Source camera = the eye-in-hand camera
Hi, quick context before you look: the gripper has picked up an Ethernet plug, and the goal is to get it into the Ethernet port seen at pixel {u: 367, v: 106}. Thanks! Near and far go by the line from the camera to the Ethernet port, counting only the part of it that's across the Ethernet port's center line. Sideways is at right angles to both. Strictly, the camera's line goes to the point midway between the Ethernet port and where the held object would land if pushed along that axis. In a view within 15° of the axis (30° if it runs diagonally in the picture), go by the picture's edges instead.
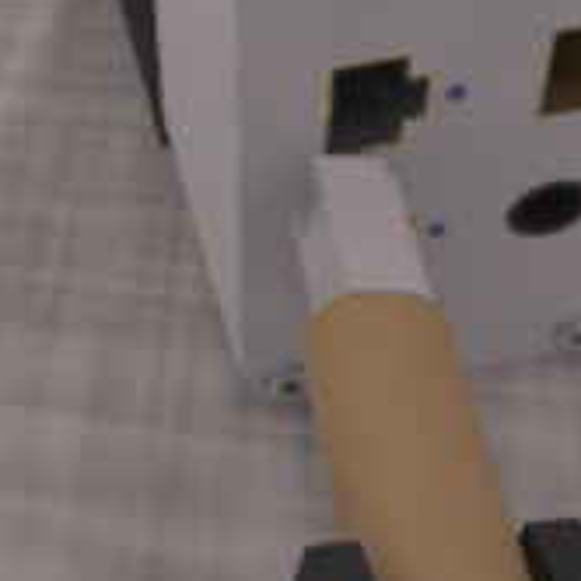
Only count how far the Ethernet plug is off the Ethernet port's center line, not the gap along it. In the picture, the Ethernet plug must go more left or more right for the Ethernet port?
More right
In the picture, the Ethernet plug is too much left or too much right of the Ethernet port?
Too much left
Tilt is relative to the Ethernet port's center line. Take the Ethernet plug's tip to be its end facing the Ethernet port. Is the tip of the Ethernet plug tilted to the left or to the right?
The tip is tilted to the right.
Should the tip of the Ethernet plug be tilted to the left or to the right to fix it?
The tip should be tilted to the left.
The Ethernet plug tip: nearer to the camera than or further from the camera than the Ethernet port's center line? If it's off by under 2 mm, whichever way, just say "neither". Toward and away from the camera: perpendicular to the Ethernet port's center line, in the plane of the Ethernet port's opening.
Further
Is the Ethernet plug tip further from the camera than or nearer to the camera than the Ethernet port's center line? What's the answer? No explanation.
Further
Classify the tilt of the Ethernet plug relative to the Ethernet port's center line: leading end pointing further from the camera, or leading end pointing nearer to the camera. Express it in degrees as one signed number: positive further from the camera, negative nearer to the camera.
-2
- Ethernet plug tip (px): (335, 188)
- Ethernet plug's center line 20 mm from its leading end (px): (384, 378)
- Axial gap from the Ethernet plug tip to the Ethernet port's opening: 0.9 mm
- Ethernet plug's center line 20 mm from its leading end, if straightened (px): (410, 367)
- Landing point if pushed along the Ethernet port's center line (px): (332, 181)
